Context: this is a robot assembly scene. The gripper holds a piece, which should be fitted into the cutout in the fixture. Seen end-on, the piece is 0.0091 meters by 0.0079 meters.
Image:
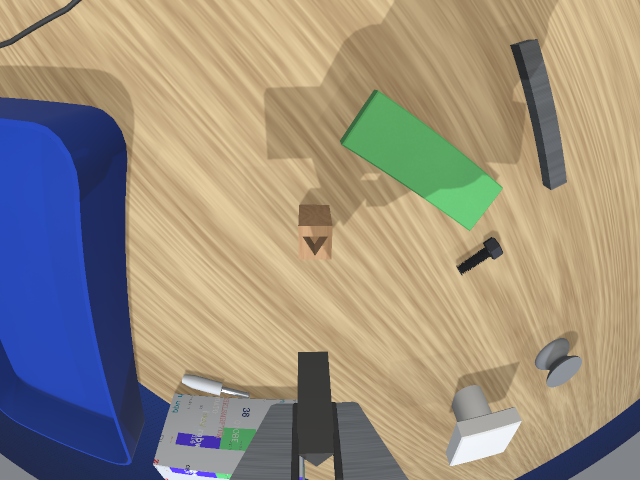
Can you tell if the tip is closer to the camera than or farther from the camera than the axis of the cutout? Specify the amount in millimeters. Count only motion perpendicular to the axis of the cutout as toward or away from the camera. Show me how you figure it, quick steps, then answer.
Tip at (313, 356), cutout at (315, 243)
Gap along the axis ≈ 39.9 mm
Pushed straight in, it lands at (311, 283)
Its miss has a component of 40.5 px farther from the camera
Scale that way ≈ 2.19 px/mm
Offset = 40.5 / 2.19 = 18.5 mm
Final answer: Farther, 18.5 mm
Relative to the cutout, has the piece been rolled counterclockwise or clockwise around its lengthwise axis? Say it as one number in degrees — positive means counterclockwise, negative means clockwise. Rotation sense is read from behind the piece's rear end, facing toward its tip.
1
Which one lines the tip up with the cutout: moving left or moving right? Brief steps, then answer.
Tip at (313, 356), cutout at (315, 243)
Gap along the axis ≈ 39.9 mm
Pushed straight in, it lands at (311, 283)
Its miss has a component of 5.4 px left
Scale that way ≈ 2.58 px/mm
Offset = 5.4 / 2.58 = 2.1 mm
Final answer: Right
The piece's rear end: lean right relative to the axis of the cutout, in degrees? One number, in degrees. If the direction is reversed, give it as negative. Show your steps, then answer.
Tip at (313, 356)
30 mm back along its center line: (315, 440)
If it were straight, that would be at (315, 440)
The difference has a component of 0.0 px left
At about 4.0 px/mm, that's 0.0 / 4.0 = 0.0 mm
Its rear end leans asin(0.0 / 30) = 0° that way
Final answer: 0
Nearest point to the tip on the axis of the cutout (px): (318, 310)
